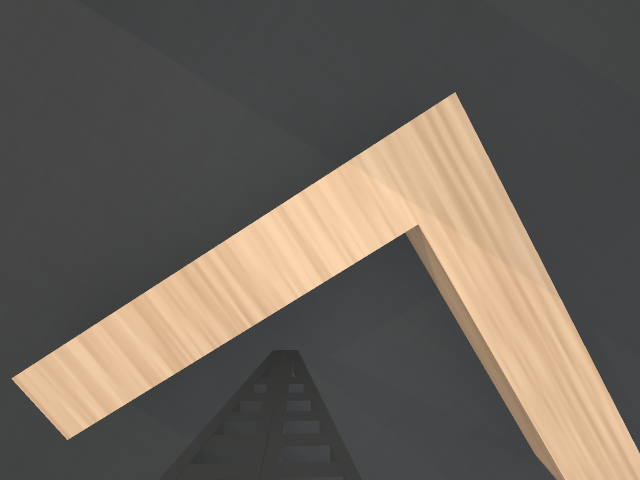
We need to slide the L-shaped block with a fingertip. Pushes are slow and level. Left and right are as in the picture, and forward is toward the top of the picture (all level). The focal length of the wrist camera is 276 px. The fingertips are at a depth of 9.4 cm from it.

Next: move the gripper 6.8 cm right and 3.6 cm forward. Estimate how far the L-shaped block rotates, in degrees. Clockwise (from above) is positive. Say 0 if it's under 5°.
0
